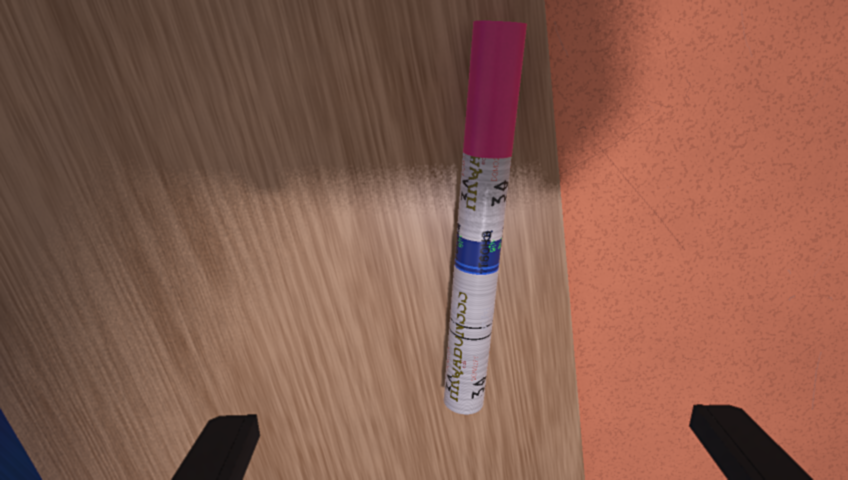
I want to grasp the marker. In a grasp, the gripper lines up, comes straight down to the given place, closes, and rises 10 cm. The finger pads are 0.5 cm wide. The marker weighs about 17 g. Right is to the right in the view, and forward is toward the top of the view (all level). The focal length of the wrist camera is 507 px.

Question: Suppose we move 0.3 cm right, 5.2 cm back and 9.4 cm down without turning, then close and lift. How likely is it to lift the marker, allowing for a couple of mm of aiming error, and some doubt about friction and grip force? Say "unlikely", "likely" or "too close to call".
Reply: likely

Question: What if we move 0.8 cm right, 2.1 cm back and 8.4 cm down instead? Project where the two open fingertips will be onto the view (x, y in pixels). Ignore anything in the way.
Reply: (358, 304) and (581, 300)

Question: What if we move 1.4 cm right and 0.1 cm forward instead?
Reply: (338, 420) and (767, 410)
